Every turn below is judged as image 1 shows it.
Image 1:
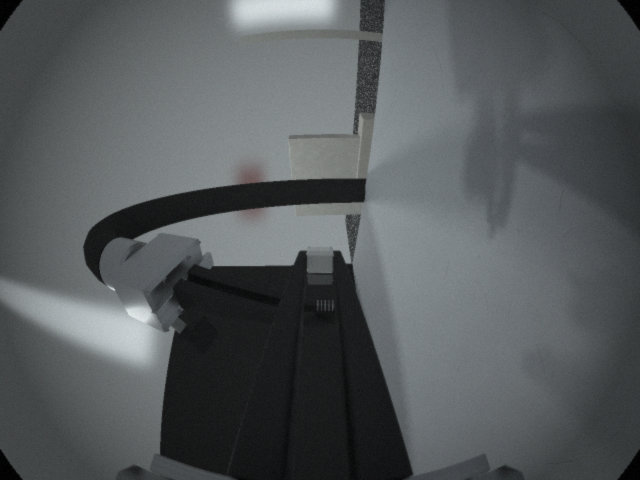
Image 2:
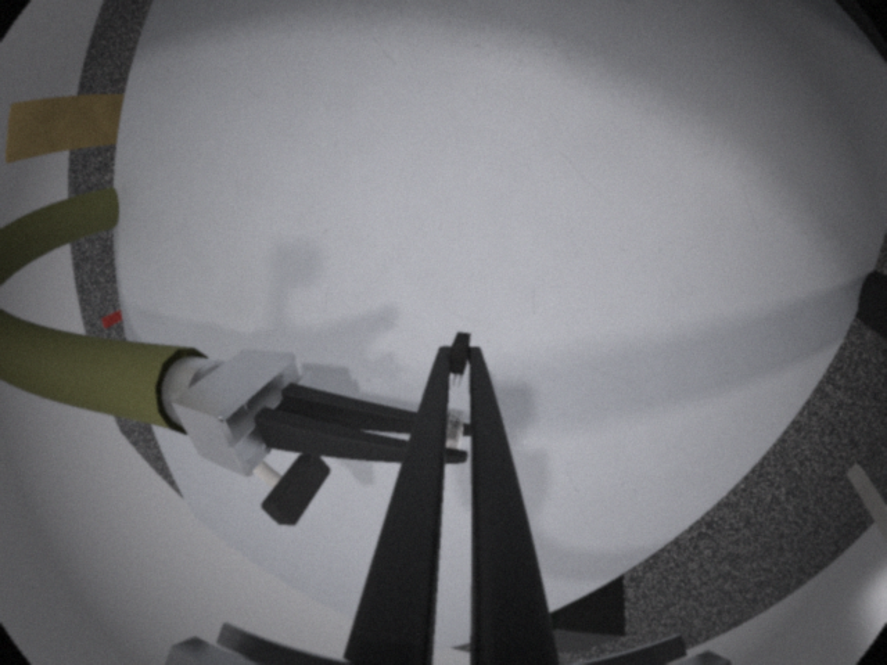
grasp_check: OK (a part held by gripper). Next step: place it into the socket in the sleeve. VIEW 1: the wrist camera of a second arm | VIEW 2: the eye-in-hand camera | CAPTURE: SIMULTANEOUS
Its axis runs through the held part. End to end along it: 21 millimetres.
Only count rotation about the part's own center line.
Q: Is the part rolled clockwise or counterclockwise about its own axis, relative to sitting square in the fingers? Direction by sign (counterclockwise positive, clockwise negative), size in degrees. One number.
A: 10
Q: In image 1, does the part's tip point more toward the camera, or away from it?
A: toward
